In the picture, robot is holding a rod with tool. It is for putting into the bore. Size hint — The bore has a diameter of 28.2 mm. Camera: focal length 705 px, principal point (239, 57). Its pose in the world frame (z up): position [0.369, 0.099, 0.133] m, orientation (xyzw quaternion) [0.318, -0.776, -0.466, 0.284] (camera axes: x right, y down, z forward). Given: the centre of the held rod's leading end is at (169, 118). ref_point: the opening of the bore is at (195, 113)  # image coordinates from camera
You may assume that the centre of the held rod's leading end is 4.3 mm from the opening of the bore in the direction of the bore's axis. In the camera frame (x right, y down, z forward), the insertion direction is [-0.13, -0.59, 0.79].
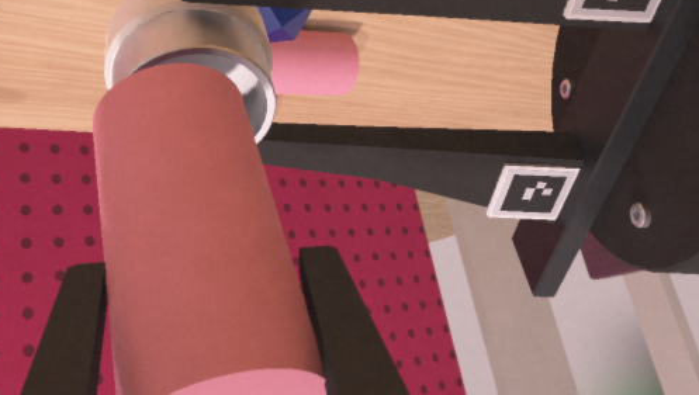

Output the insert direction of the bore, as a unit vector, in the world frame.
[-0.36, 0.31, -0.88]
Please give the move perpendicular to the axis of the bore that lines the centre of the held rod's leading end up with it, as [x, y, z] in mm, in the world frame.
[-5.2, -1.8, 1.5]
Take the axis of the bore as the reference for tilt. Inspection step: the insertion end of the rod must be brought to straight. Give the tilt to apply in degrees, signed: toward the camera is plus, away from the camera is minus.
-7°
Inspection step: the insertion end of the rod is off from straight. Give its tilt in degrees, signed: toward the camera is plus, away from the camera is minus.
7°
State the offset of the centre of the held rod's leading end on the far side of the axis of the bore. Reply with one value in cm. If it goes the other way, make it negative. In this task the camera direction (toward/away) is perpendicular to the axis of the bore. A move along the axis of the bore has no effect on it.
-0.31
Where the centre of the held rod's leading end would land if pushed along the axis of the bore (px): (168, 103)
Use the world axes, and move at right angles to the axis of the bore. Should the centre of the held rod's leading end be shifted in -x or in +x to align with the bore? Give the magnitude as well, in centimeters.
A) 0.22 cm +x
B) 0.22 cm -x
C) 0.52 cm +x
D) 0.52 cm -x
D
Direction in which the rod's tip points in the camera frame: [-0.21, -0.67, 0.71]
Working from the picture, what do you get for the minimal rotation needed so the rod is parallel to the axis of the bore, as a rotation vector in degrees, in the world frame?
[1, 8, 2]
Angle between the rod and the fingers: 21 deg
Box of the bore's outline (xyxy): [121, 54, 267, 165]
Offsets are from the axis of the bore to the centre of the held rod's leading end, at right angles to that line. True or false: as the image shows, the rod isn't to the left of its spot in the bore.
False
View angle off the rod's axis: 48 deg
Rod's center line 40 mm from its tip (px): (209, 322)
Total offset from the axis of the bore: 0.57 cm
